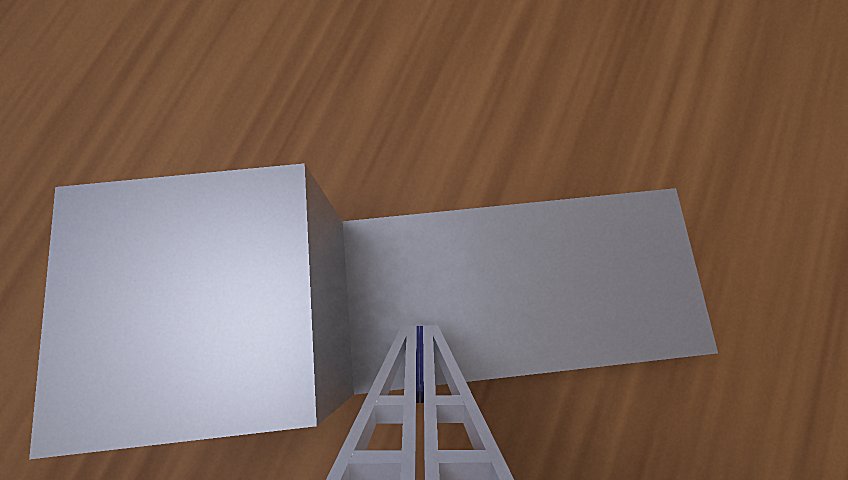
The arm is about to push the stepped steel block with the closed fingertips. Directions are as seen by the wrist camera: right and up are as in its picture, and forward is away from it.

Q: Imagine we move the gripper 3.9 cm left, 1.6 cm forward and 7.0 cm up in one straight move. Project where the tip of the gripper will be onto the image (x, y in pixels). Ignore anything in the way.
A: (297, 100)

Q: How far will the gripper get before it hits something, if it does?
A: About 0.7 cm

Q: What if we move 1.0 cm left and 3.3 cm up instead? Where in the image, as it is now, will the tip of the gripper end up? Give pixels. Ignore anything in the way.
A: (384, 211)

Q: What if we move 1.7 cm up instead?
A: (419, 272)

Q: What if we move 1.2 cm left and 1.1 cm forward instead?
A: (380, 323)

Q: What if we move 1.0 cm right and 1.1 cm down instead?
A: (457, 369)

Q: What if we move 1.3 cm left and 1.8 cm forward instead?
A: (381, 318)
